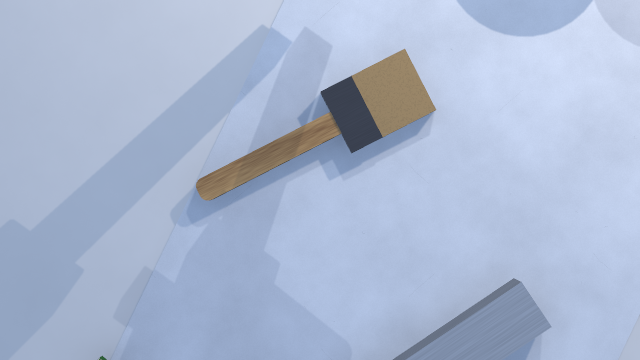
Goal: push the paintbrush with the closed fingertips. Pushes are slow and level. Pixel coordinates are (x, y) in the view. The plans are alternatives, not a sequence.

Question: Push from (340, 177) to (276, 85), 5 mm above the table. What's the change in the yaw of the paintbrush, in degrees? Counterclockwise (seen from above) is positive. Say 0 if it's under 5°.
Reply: -40

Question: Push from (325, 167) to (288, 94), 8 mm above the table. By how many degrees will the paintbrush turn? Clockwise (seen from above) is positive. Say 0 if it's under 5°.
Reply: 39

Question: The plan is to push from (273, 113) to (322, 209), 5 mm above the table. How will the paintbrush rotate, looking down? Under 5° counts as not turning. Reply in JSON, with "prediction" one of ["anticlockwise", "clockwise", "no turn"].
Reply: {"prediction": "anticlockwise"}

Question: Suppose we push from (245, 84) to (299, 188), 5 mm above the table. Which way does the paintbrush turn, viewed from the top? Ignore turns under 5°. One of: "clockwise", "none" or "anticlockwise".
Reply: anticlockwise

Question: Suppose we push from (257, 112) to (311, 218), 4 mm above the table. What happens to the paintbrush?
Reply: It slides, and turns counterclockwise by about 45° (seen from above).
